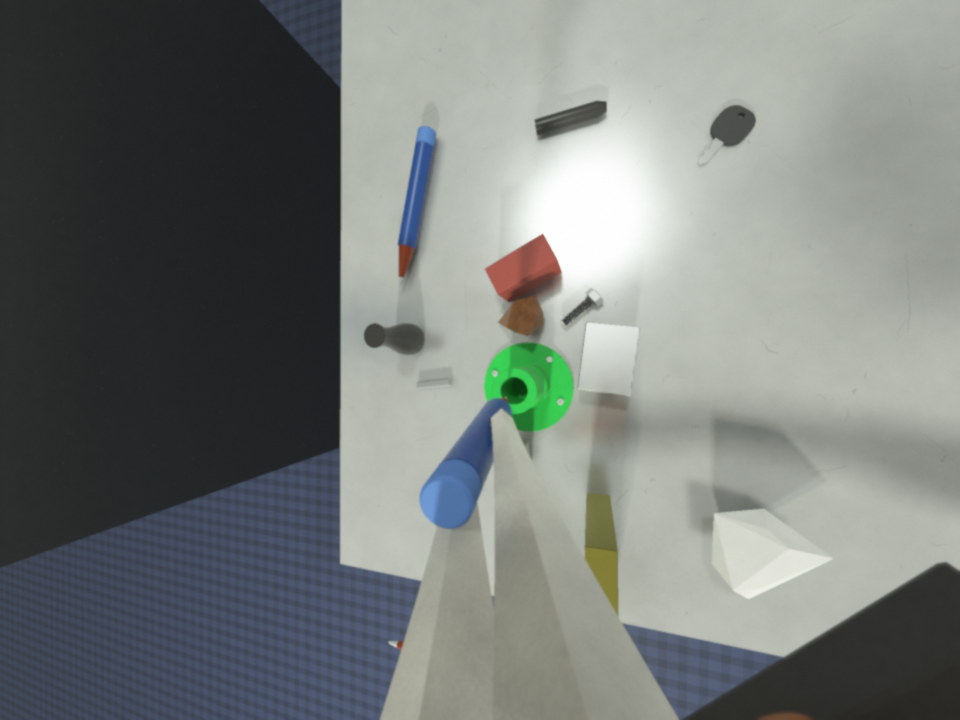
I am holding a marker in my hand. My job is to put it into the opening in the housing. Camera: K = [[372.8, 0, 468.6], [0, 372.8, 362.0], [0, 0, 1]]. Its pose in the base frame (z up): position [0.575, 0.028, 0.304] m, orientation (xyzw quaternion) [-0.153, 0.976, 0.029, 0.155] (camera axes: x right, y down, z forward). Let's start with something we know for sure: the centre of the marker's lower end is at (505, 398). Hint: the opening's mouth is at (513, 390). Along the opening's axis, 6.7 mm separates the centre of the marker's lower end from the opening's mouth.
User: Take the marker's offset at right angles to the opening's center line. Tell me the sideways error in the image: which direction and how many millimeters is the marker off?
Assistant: Left, 4 mm
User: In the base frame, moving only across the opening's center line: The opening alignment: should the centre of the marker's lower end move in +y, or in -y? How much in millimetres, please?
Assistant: -y, 5 mm
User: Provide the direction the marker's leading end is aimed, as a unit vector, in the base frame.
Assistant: [0.12, -0.08, -0.99]
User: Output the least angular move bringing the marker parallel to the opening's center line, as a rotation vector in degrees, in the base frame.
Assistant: [5, 7, 0]
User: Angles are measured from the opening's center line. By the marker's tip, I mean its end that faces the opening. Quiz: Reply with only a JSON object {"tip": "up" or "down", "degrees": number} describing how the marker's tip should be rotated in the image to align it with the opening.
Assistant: {"tip": "down", "degrees": 7}
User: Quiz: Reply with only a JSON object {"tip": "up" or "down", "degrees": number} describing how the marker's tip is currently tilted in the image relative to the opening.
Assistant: {"tip": "up", "degrees": 7}
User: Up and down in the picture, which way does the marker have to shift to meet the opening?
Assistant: Up
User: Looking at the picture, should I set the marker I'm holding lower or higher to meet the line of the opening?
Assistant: higher
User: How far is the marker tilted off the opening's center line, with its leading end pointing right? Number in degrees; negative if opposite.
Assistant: -5
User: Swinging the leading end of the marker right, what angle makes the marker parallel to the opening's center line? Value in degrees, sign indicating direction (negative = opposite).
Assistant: 5
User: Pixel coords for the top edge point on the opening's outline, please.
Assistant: (513, 376)
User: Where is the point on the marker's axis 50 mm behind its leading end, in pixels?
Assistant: (493, 419)
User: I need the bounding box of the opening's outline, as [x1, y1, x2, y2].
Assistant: [500, 376, 527, 404]
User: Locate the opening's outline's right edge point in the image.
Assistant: (527, 391)
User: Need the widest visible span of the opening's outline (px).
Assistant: 28 px
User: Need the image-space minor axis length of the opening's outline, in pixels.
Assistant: 27 px
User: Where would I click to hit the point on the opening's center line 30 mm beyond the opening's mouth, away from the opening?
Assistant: (503, 395)
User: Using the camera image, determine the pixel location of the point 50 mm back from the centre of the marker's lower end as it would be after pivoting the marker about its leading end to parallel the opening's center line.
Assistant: (484, 407)
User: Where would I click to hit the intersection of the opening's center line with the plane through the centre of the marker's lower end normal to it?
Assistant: (511, 391)
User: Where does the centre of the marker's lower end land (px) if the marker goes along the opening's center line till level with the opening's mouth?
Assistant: (507, 397)
